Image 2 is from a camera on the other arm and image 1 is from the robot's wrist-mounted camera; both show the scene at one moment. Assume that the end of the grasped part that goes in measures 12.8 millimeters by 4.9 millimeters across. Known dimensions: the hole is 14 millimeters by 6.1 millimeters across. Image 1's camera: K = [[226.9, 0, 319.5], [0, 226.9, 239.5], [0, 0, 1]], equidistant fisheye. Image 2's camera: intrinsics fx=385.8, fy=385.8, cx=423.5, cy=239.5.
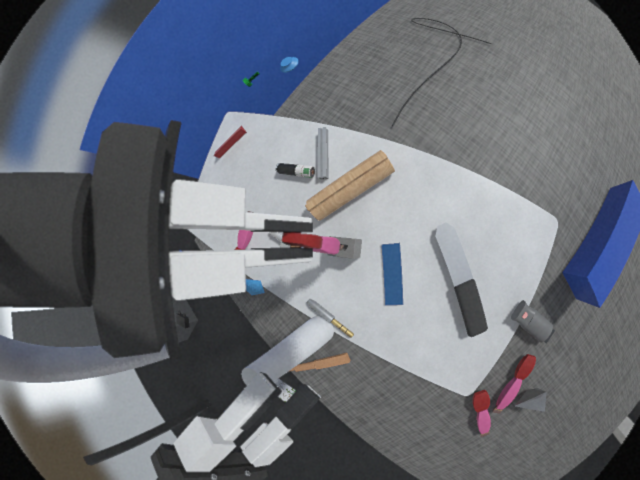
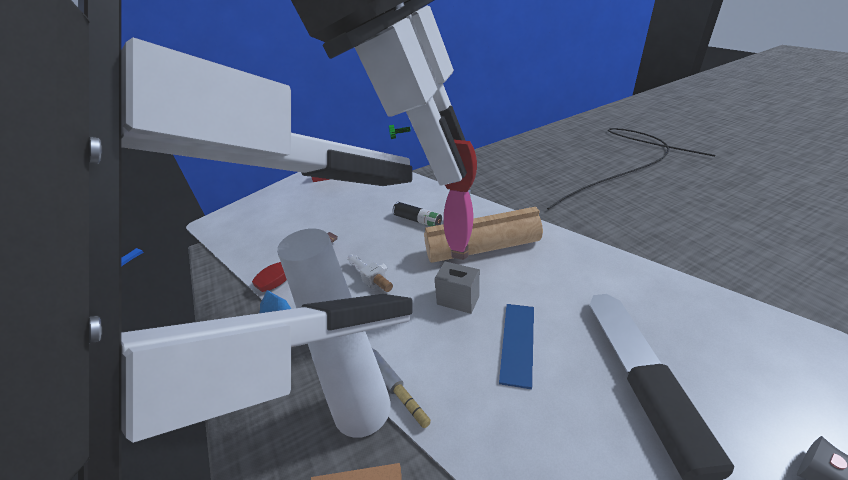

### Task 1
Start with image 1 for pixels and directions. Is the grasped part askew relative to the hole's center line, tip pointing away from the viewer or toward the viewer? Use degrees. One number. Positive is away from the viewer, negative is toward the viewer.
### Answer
1

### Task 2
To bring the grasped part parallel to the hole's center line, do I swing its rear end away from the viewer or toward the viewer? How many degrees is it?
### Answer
away, 1 degree

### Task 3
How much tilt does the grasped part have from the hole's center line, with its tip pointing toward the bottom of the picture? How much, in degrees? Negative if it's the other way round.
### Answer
4

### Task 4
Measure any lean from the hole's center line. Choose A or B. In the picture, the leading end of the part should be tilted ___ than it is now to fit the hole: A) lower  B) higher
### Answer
B
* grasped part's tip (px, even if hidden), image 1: [337, 247]
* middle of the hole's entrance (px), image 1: [341, 247]
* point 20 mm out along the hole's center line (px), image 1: [334, 247]
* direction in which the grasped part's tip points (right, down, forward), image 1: [0.39, 0.10, 0.91]
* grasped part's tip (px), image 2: [458, 256]
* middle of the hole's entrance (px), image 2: [457, 273]
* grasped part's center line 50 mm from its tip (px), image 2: [458, 191]
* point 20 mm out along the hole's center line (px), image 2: [456, 252]
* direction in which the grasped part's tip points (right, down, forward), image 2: [0.05, 0.83, 0.56]
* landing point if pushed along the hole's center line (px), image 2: [459, 273]
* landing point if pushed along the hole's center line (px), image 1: [342, 247]
